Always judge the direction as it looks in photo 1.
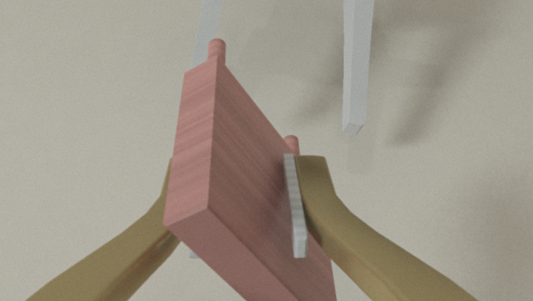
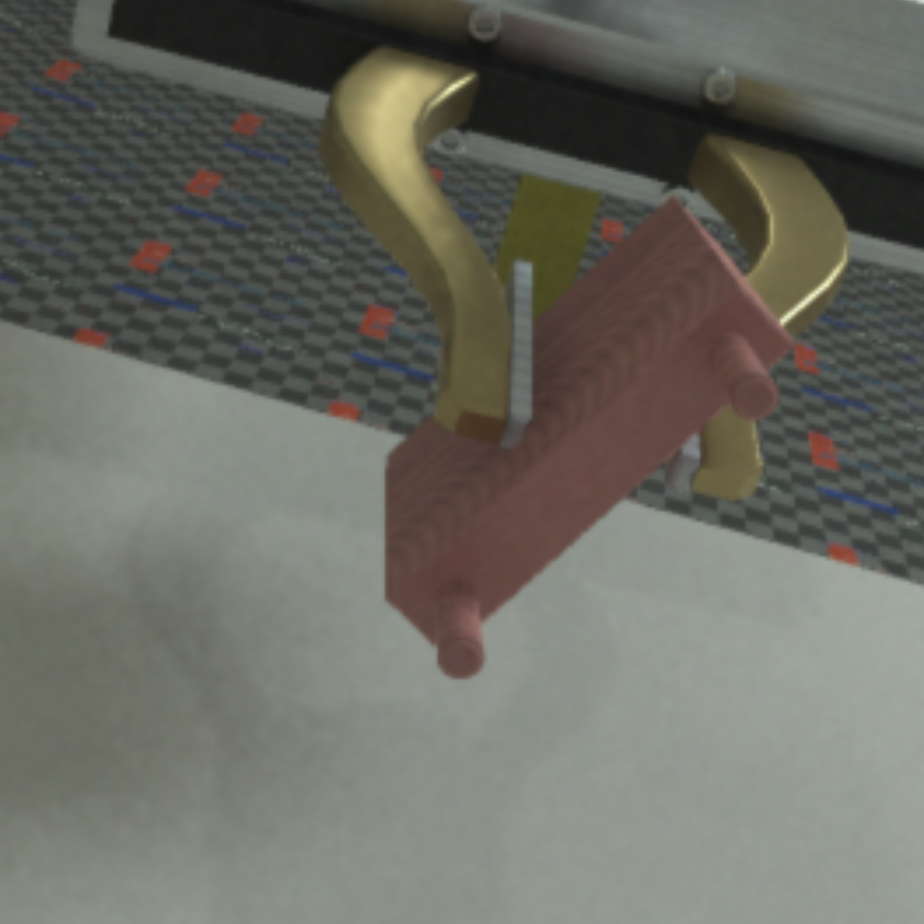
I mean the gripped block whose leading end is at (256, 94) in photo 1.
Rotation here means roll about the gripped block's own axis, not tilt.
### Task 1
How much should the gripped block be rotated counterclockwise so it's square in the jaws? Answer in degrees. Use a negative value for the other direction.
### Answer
-32
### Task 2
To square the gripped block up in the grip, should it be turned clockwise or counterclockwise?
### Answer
clockwise
